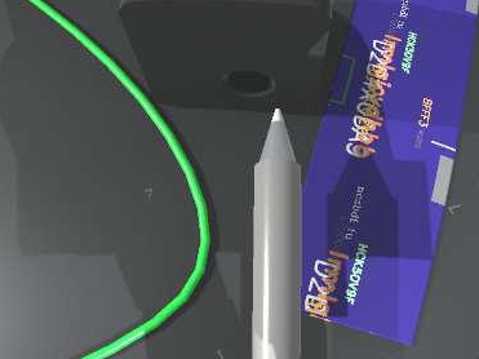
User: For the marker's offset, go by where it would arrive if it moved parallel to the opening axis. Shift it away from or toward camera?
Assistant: Away
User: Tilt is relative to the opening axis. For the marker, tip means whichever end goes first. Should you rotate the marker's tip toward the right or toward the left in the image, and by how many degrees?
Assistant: Toward the right, 4°
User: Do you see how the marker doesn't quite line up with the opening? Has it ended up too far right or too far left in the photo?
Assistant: It's ended up too far right.
